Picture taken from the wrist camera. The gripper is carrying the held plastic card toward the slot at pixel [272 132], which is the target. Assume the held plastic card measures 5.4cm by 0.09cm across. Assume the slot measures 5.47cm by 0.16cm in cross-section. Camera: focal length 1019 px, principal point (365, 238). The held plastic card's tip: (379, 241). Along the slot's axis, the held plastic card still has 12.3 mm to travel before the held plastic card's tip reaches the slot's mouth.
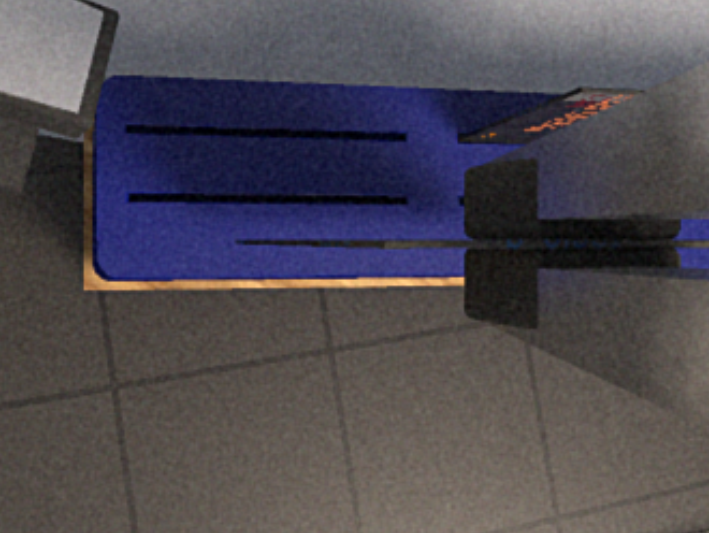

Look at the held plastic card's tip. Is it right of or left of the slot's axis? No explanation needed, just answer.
right

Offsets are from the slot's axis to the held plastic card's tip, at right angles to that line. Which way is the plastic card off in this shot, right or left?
It's off to the right.

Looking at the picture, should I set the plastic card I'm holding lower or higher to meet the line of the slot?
higher

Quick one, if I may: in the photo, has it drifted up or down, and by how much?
Down, 21.4 mm

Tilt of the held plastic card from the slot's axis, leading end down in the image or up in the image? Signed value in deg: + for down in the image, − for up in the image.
-2.9

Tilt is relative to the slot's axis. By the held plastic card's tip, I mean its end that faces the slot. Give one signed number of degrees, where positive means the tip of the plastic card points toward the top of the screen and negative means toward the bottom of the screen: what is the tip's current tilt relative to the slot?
2.9

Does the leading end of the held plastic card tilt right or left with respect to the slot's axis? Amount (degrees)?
left, 0.8 degrees
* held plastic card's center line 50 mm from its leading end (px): (488, 242)
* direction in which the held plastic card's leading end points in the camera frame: [-0.29, 0.00, 0.96]
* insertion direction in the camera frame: [-0.27, 0.05, 0.96]
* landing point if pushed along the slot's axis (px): (361, 244)
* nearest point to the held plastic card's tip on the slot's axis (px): (284, 122)
